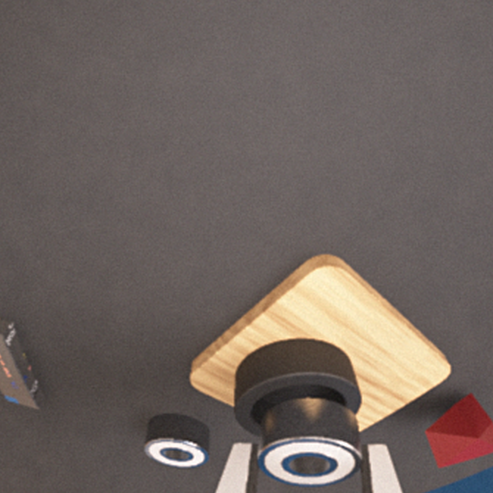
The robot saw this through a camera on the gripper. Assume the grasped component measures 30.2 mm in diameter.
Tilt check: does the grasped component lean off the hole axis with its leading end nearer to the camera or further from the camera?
further
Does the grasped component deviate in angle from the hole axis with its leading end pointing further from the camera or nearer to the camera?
further
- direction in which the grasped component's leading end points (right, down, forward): [0.00, -0.48, 0.88]
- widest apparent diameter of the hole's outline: 93 px
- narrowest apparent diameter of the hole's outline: 48 px
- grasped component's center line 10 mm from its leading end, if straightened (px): x=314, y=456
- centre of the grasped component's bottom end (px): x=310, y=428
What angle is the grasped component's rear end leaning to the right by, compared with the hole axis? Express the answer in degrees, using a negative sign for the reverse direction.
-8
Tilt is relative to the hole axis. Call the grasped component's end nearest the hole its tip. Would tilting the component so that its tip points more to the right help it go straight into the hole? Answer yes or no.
no
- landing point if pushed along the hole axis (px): x=306, y=407
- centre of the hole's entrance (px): x=299, y=413
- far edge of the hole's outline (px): x=303, y=434
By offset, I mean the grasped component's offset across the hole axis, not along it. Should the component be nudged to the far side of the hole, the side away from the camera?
Yes
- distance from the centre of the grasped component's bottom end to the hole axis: 3.9 mm
